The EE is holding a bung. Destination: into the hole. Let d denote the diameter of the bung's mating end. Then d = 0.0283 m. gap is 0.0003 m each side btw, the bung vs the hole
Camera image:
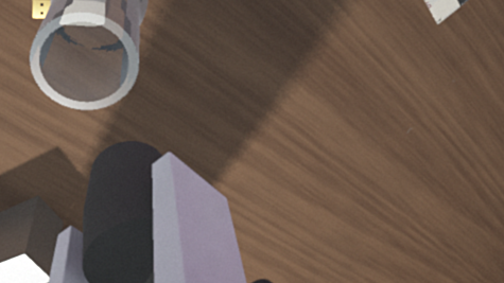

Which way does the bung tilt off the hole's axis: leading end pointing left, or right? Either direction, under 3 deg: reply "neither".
left
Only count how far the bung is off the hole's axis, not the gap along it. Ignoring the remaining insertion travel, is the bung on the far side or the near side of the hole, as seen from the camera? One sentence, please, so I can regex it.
It is on the far side.
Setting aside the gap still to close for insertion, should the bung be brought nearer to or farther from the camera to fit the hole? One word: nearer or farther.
nearer
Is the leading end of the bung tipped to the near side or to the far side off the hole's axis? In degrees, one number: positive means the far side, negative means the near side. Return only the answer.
+3
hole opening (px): (83, 63)
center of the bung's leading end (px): (128, 172)
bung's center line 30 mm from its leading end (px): (141, 244)
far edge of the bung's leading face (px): (124, 201)
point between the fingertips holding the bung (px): (139, 218)
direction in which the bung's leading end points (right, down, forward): [-0.12, -0.49, 0.86]
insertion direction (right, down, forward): [0.01, -0.53, 0.84]
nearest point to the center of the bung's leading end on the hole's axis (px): (73, 109)
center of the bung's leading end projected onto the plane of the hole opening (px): (131, 121)
